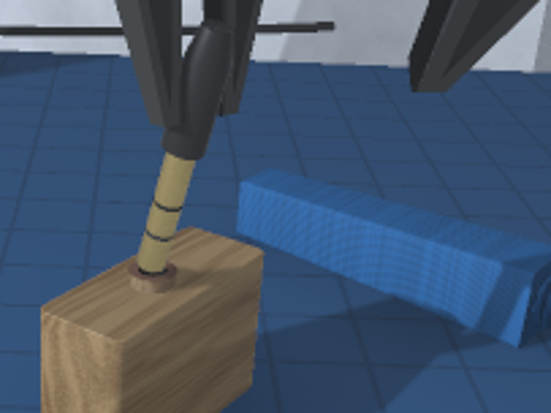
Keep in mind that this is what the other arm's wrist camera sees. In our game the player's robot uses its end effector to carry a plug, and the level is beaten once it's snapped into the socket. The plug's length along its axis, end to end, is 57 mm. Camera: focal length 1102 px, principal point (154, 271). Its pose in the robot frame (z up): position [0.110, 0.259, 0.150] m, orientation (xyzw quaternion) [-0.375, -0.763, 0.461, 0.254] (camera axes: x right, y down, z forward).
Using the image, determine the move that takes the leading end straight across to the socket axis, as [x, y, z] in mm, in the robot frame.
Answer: [-3.4, -1.5, 0.0]
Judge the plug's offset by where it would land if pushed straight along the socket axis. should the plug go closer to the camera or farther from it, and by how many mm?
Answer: farther from the camera, 4 mm
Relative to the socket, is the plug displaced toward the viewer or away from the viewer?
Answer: Toward the viewer
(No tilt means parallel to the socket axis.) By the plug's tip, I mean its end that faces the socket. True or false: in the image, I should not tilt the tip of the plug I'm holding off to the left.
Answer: True
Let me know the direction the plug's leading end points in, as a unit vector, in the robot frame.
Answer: [0.00, -0.23, -0.97]
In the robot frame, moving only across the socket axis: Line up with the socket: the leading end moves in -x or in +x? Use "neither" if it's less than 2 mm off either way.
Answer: -x
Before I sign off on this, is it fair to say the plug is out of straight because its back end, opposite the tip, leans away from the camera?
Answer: No
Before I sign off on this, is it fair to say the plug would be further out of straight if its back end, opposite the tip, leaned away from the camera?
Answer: No
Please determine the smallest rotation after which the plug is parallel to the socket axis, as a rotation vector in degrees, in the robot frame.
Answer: [13, 0, 0]
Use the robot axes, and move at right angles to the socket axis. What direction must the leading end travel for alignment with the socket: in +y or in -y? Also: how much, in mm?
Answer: 1 mm -y
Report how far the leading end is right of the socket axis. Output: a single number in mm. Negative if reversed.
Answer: -1
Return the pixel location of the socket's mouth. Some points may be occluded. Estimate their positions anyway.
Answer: (152, 269)
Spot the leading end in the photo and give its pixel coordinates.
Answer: (149, 266)
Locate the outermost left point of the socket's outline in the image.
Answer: (138, 269)
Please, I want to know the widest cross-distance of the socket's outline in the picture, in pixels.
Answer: 30
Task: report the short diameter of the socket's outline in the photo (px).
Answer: 13
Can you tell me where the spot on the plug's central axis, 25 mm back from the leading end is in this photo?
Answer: (177, 169)
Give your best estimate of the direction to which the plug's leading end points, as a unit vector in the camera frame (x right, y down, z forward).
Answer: [-0.23, 0.80, 0.55]
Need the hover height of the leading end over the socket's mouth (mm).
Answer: 2
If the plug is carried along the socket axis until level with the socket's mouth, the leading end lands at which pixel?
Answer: (149, 277)
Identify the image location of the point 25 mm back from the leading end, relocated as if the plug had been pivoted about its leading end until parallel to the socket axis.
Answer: (154, 159)
